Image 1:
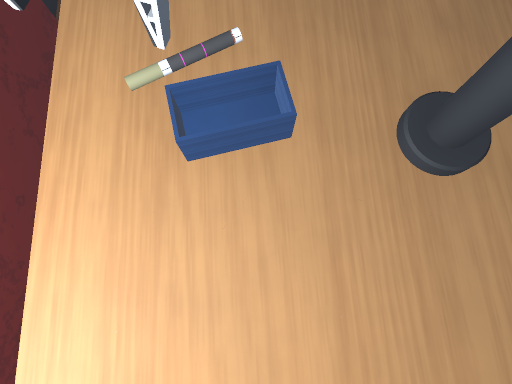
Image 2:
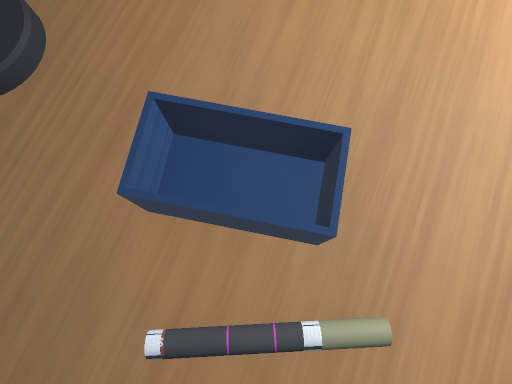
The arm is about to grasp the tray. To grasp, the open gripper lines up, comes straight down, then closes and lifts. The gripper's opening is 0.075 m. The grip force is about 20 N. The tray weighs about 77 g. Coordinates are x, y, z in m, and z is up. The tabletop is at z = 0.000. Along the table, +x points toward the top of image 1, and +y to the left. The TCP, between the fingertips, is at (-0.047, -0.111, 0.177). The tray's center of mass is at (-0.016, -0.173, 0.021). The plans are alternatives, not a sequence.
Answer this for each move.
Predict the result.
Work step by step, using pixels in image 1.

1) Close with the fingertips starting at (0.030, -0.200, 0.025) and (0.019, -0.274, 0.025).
Open fingertips: (257, 73) and (328, 82)
Their height above the table: 0.025 m
Way in: clear.
The fingers overlap it by 0.026 m from their tips.
They only catch its edge, so the first finger pushes it aside.
Answer: A finger catches its edge, and pushes it aside.

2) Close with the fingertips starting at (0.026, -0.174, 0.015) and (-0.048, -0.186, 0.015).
Open fingertips: (234, 83) and (245, 146)
Their height above the table: 0.015 m
Way in: clear.
The fingers overlap it by 0.036 m from their tips.
Width at the pads: 0.061 m
Once gripped, the pads press on it about 5° from head-on.
Weight: about 77 g
Center of mass: (232, 115), 0.008 m horizontally from the middle of where it's gripped
The pads can hold that.
Answer: It's held firmly, and lifts cleanly.

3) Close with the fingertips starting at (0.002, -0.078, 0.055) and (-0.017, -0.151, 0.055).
Open fingertips: (129, 80) and (205, 97)
Their height above the table: 0.055 m
Way in: clear.
Between the pads: nothing. They close 0.004 m short of it.
Answer: The fingers miss it, and close on air.

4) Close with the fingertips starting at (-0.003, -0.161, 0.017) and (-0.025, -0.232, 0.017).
Open fingertips: (221, 106) and (289, 125)
Their height above the table: 0.017 m
Way in: a finger hits the tray at (292, 112).
Answer: A finger hits the tray on the way in.

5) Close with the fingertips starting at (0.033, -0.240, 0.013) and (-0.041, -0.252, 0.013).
Open fingertips: (294, 78) and (308, 140)
Their height above the table: 0.013 m
Way in: clear.
Between the pads: nothing. They close 0.010 m to the side of it.
Answer: The fingers miss it, and close on air.

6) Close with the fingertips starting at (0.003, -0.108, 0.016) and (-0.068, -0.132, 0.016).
Open fingertips: (171, 101) and (190, 164)
Their height above the table: 0.016 m
Way in: clear.
The fingers overlap it by 0.035 m from their tips.
Width at the pads: 0.060 m
Once gripped, the pads press on it head-on.
Weight: about 77 g
Center of mass: (232, 115), 0.056 m horizontally from the middle of where it's gripped
The pads can hold that.
Answer: It's held firmly, and lifts cleanly.
